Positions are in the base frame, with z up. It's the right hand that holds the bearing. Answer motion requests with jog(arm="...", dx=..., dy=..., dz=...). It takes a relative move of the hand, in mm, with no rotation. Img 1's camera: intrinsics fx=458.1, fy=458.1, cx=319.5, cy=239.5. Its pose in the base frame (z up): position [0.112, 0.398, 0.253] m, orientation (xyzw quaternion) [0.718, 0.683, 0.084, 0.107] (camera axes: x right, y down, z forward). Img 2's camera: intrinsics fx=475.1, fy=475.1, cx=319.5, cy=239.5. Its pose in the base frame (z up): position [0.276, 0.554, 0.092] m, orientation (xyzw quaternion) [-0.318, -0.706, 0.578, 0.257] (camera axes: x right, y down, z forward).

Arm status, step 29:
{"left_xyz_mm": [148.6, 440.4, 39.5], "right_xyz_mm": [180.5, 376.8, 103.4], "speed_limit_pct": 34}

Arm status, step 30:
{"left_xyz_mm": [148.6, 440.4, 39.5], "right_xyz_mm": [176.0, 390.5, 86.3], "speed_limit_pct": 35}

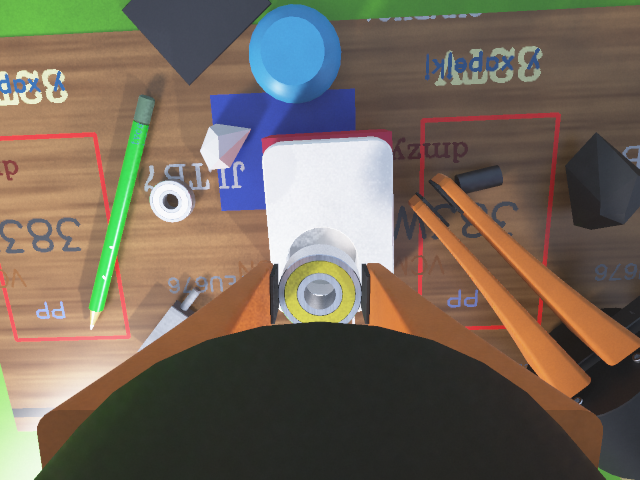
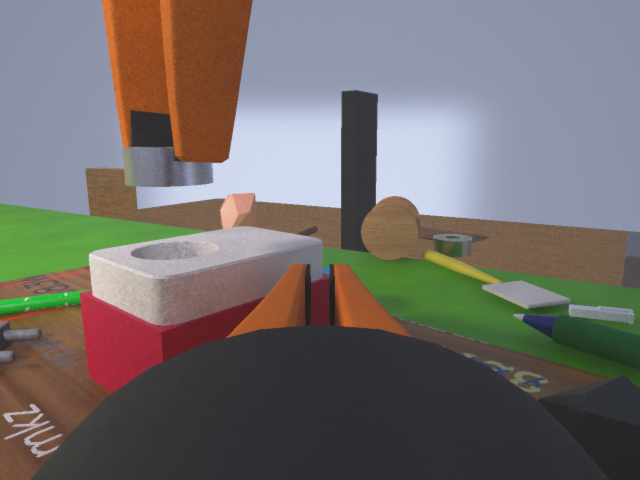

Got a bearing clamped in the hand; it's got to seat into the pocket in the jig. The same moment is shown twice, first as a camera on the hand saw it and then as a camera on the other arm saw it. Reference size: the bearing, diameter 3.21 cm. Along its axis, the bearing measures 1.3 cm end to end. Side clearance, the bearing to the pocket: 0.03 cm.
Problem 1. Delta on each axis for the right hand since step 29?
[-4.5, 13.7, -17.1]
